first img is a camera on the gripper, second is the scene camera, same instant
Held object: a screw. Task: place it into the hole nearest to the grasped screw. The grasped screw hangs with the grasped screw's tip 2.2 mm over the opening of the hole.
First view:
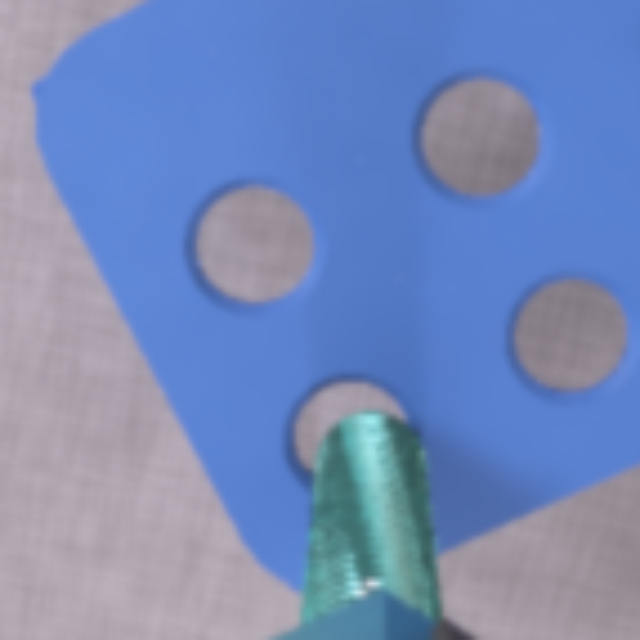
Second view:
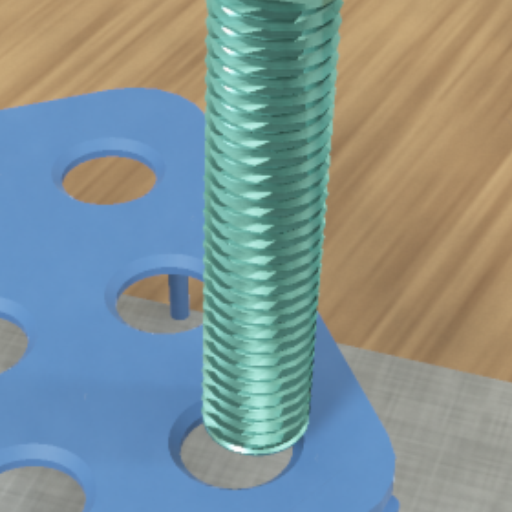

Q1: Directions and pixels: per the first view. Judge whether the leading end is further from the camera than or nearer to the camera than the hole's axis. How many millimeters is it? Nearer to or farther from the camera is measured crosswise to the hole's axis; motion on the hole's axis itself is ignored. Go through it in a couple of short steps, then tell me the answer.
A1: The first view: leading end at (371, 461), hole at (351, 441)
The second view: leading end at (255, 419), hole at (236, 439)
Let g be the gap along the axis, d the offset away from the first view's camera, and s the offset to the right in the first view
s ≈ 3.3 mm
In the first view it looks 3.7 mm out along the axis: 0.27 g + 0.96 d - 0.02 s = 3.7
In the second view it looks 3.6 mm out along the axis: 0.7 g - 0.07 d + 0.71 s = 3.6
Solving: g = 2.1 mm, d = 3.3 mm
So: further, 3.3 mm

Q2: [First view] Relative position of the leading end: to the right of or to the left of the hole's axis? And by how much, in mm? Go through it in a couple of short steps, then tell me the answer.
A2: Leading end at (371, 461), hole at (351, 441)
Gap along the axis ≈ 2.2 mm
Pushed straight in, it lands at (370, 457)
Its miss has a component of 18.4 px to the right
Scale that way ≈ 5.6 px/mm
Offset = 18.4 / 5.6 = 3.3 mm
So: right, 3.3 mm
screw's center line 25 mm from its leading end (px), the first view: (371, 511)
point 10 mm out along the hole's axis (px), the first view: (352, 456)
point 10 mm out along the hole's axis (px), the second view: (235, 400)
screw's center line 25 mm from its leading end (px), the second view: (260, 317)
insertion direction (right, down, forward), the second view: [-0.04, 0.75, 0.66]
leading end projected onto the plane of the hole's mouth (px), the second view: (255, 427)
